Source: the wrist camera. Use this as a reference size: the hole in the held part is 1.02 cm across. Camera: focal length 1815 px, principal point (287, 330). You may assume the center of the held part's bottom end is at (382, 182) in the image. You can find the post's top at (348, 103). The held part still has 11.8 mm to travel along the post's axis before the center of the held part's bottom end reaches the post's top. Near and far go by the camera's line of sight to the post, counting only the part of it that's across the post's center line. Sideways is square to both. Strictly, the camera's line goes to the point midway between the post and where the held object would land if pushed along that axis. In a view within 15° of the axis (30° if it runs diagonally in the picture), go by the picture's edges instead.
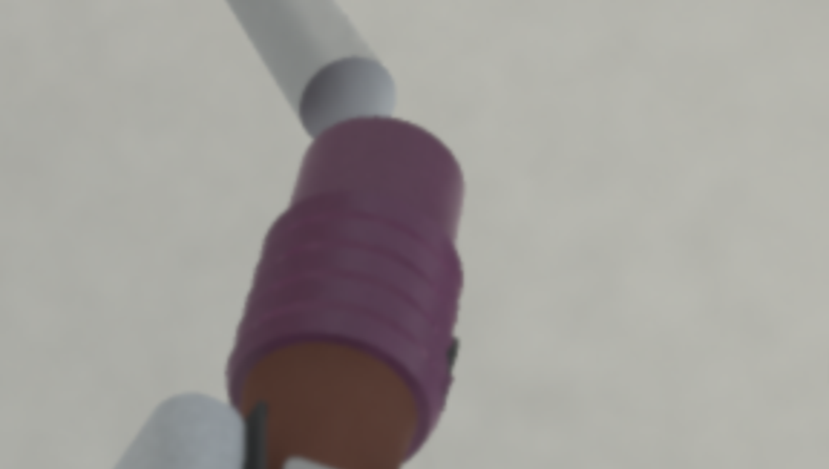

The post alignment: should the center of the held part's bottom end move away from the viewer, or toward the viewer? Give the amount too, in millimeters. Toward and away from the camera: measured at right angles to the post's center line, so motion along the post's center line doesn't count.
1.5 mm toward

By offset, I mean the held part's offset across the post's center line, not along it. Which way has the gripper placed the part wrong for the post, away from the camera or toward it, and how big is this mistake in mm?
Away from the camera, 1.5 mm.

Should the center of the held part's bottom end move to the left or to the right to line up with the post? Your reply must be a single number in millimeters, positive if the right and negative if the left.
1.4

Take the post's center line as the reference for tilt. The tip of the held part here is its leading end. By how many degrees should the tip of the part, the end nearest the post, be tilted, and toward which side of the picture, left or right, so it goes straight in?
27° to the left

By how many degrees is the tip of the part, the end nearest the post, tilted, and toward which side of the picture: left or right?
27° to the right

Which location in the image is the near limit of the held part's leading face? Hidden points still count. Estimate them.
(344, 118)

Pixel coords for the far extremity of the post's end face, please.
(371, 138)

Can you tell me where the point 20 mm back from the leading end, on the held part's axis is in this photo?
(347, 332)

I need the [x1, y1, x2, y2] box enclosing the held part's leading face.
[300, 113, 465, 247]

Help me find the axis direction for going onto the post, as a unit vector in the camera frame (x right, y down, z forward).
[-0.27, -0.54, 0.80]

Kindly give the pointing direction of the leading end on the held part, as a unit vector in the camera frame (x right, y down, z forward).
[0.18, -0.66, 0.73]

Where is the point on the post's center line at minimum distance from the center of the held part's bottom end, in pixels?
(387, 162)

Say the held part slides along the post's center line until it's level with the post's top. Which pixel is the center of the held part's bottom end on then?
(343, 122)
